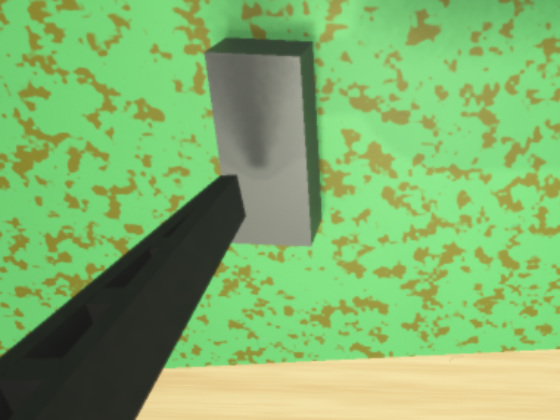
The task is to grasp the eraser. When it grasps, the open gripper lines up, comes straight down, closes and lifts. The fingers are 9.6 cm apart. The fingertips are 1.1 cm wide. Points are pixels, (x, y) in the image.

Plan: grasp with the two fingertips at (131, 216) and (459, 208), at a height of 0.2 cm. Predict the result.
It's held firmly, and lifts cleanly.
